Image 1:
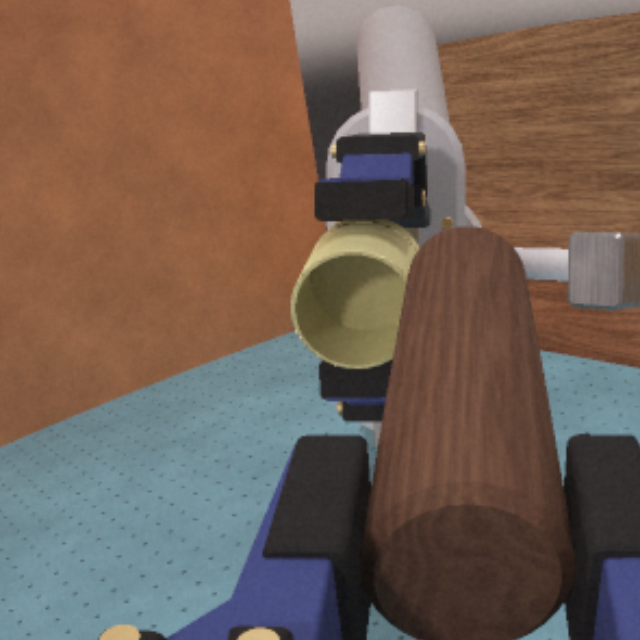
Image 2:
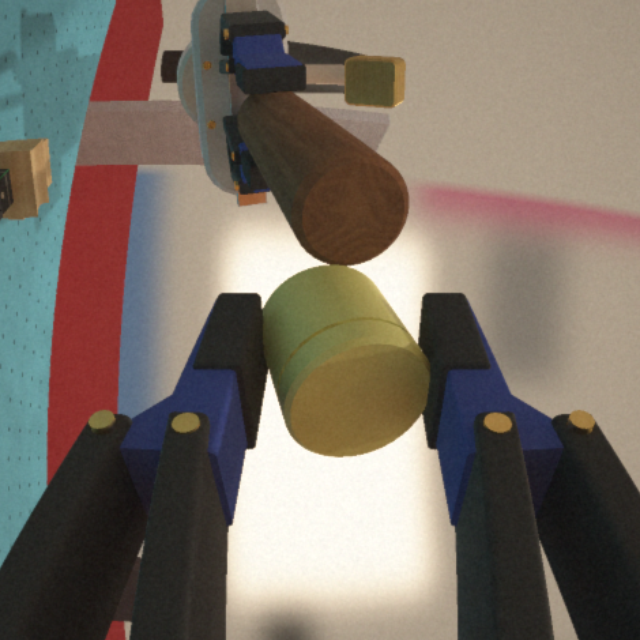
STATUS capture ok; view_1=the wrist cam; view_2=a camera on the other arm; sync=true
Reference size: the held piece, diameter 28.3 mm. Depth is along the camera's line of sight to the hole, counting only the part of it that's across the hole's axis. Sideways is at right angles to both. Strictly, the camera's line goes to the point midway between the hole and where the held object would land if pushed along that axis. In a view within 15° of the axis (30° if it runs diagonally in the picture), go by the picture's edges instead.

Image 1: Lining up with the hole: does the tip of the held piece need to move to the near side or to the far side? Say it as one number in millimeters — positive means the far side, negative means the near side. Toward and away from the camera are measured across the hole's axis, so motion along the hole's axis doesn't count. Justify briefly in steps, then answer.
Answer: Image 1: tip at (466, 279), hole at (354, 311)
Image 2: tip at (354, 214), hole at (322, 322)
Let g be the gap along the axis, d the offset away from image 1's camera, and s the offset to the right in image 1
s ≈ 25.8 mm
In image 1 it looks -15.3 mm out along the axis: 0.39 g + 0.91 d - 0.14 s = -15.3
In image 2 it looks 18.8 mm out along the axis: 0.59 g + 0.14 d + 0.8 s = 18.8
Solving: g = -0.1 mm, d = -12.8 mm
Answer: 12.8
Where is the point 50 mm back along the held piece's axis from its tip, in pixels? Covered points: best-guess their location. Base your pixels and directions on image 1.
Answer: (467, 369)
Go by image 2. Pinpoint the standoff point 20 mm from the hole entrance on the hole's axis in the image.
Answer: (304, 284)
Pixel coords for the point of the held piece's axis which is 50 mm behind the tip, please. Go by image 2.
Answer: (304, 156)
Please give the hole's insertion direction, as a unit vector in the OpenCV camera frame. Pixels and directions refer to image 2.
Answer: [0.28, 0.56, -0.78]
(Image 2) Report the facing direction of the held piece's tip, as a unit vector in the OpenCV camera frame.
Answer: [0.28, 0.56, -0.78]
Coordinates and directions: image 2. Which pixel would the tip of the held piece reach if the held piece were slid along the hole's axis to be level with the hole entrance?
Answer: (354, 214)
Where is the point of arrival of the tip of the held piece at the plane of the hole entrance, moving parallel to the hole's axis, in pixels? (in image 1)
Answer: (466, 279)
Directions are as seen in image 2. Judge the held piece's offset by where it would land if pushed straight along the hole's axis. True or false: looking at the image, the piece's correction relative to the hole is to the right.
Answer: False
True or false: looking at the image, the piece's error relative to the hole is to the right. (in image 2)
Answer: True
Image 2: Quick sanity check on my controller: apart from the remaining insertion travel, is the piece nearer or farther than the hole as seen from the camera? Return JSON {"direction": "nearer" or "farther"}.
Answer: {"direction": "nearer"}
